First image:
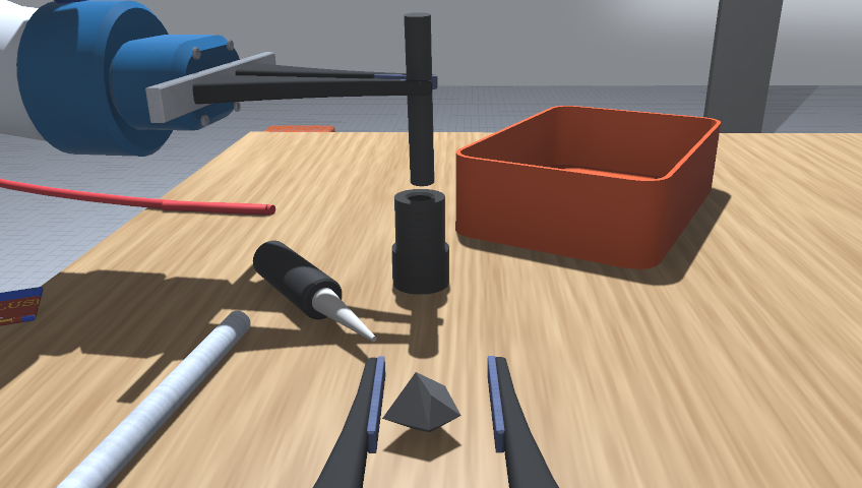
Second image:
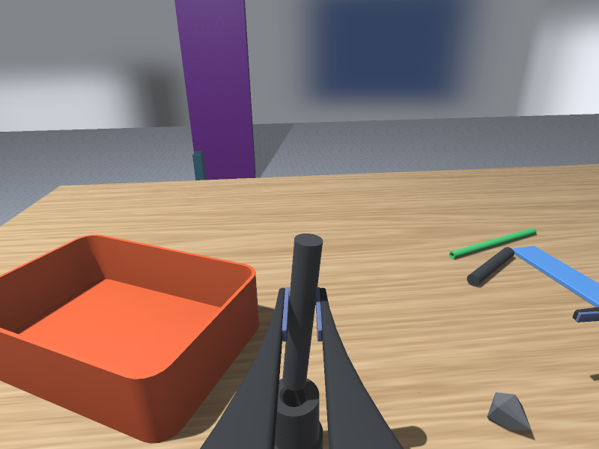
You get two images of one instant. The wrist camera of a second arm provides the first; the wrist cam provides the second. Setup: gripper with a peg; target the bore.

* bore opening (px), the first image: [419, 196]
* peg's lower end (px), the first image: [422, 181]
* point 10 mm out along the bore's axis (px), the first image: [419, 175]
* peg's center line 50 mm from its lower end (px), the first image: [419, 73]
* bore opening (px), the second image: [294, 394]
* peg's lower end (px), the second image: [294, 381]
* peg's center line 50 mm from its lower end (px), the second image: [303, 291]
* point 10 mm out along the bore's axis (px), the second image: [293, 379]
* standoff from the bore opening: 7.2 mm
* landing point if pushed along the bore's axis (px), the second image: [294, 392]
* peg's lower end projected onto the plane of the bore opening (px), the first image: [422, 196]
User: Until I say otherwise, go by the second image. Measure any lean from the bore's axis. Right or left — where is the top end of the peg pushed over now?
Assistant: It is pushed over to the right.
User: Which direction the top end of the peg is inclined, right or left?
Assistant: It is inclined to the right.
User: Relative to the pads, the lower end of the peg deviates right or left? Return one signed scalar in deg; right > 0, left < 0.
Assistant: -5.4
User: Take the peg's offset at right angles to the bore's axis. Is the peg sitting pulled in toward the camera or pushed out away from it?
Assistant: Pushed out away from the camera, 1.4 mm.
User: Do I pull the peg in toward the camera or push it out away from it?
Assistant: Pull it in toward the camera, 1.4 mm.
